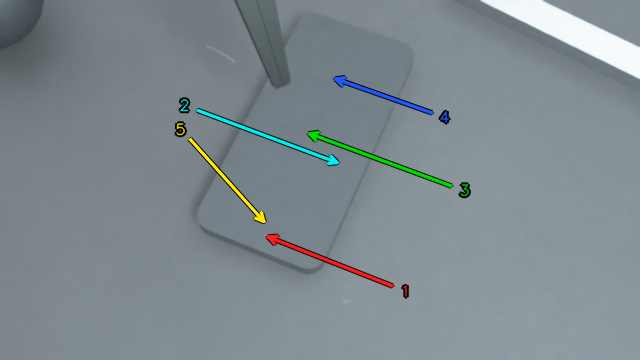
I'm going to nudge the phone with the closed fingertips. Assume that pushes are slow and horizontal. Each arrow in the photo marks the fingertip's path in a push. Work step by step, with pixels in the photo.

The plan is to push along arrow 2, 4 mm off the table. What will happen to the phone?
Center of mass: (311, 134)
Path: (197, 110) to (337, 162)
Looking along the push, its line passes 10 mm right of the center of mass.
Pushing on the right turns it counterclockwise.
Answer: It slides, and turns counterclockwise by about 25° (seen from above).
